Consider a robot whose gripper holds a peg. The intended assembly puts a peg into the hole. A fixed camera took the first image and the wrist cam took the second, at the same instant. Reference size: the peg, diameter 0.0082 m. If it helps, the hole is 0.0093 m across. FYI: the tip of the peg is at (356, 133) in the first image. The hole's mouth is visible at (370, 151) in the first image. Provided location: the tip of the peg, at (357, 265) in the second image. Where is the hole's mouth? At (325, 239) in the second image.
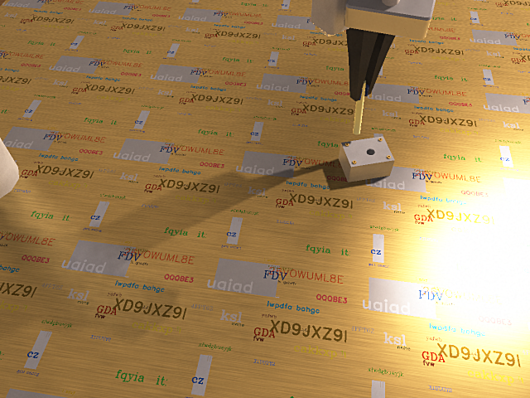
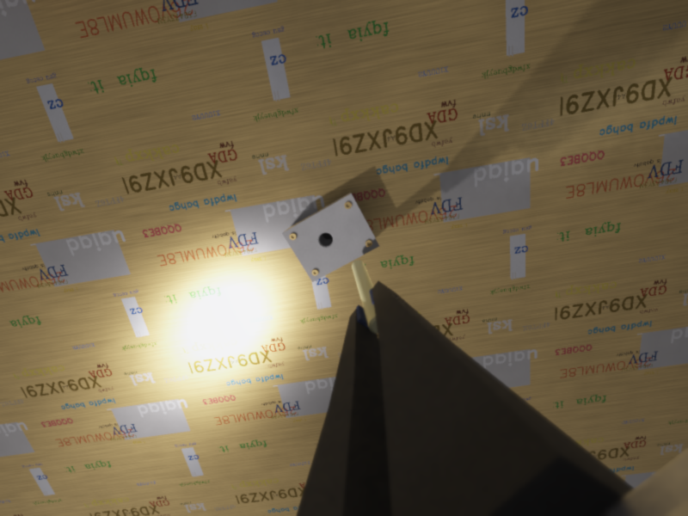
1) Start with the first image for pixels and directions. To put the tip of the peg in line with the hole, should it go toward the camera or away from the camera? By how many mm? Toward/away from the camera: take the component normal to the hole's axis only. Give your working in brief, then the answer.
Tip at (356, 133), hole at (370, 151)
Gap along the axis ≈ 10.4 mm
Pushed straight in, it lands at (355, 139)
Its miss has a component of 9.4 px away from the camera
Scale that way ≈ 0.6 px/mm
Offset = 9.4 / 0.6 = 15.7 mm
Final answer: Toward, 15.7 mm
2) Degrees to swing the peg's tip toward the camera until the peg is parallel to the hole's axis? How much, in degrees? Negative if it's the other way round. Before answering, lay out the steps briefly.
Tip at (356, 133)
30 mm back along its center line: (358, 112)
If it were straight, that would be at (360, 114)
The difference has a component of 1.0 px away from the camera
At about 0.59 px/mm, that's 1.0 / 0.59 = 1.7 mm
Its back end leans asin(1.7 / 30) = 3° that way, so its tip points toward the camera
Final answer: -3
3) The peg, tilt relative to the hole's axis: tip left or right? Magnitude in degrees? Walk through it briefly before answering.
Tip at (356, 133)
30 mm back along its center line: (358, 112)
If it were straight, that would be at (360, 114)
The difference has a component of 2.0 px left
At about 0.89 px/mm, that's 2.0 / 0.89 = 2.2 mm
Its back end leans asin(2.2 / 30) = 4° that way, so its tip points right
Final answer: Right, 4 deg
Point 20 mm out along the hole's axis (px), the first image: (373, 139)
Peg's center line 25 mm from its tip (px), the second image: (363, 280)
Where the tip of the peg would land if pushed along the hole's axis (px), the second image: (357, 261)
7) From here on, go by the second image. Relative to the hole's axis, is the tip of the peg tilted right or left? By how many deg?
Left, 4 deg
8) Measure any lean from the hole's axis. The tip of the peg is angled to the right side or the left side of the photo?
It is angled to the left side.
